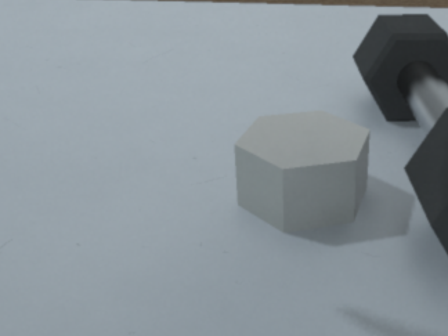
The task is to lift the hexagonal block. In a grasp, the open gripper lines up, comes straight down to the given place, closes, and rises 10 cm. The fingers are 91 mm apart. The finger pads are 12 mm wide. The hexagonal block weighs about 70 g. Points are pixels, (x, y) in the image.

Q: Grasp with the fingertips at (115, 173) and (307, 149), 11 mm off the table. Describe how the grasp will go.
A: A finger hits the hexagonal block on the way in.
